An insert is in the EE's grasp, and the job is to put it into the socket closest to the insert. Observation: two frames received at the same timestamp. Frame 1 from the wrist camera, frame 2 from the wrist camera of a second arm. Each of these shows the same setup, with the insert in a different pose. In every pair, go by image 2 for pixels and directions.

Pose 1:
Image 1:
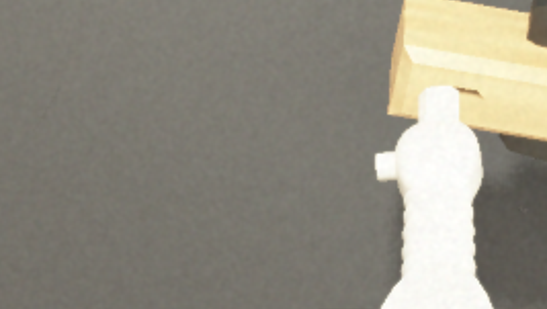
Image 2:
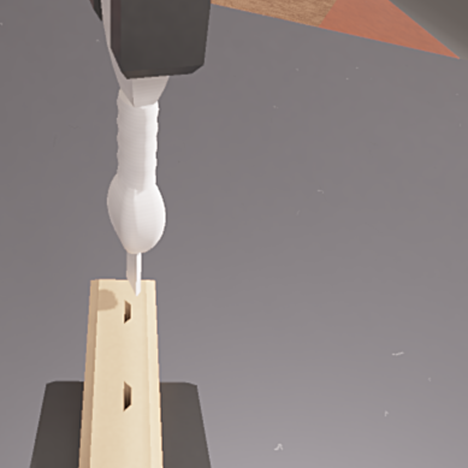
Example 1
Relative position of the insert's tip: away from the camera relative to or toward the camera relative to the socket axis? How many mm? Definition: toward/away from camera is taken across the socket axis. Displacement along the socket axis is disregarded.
Away, 4 mm
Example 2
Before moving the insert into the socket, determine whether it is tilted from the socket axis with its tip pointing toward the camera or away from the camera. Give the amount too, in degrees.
Toward, 0.1°

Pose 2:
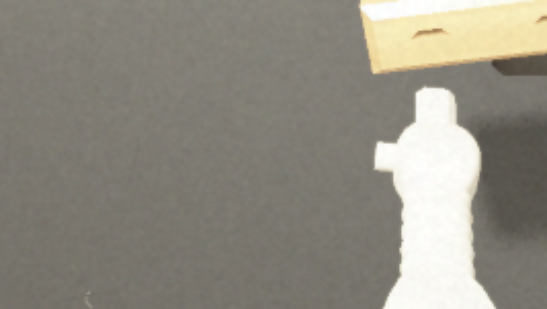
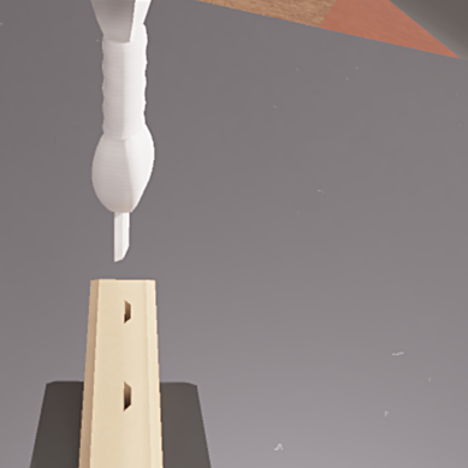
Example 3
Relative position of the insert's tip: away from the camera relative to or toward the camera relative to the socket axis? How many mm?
Toward, 1 mm
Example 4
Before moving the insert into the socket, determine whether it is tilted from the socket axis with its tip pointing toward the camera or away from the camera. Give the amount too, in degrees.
0.0°

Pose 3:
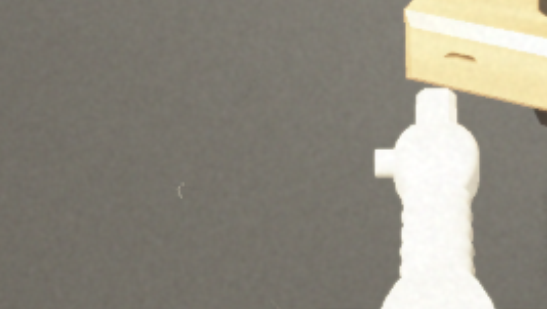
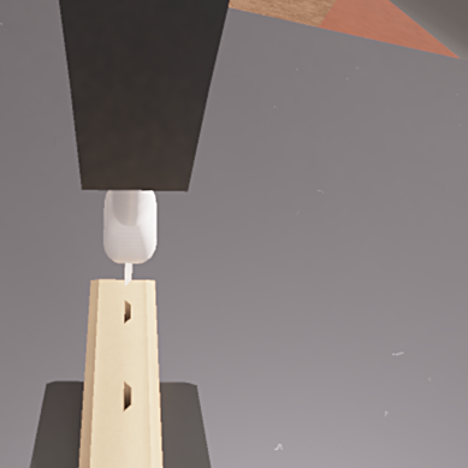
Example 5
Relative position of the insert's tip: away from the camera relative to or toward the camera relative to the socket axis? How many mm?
0 mm
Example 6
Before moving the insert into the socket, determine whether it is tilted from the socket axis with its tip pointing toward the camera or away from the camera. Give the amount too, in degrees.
Away, 23.6°
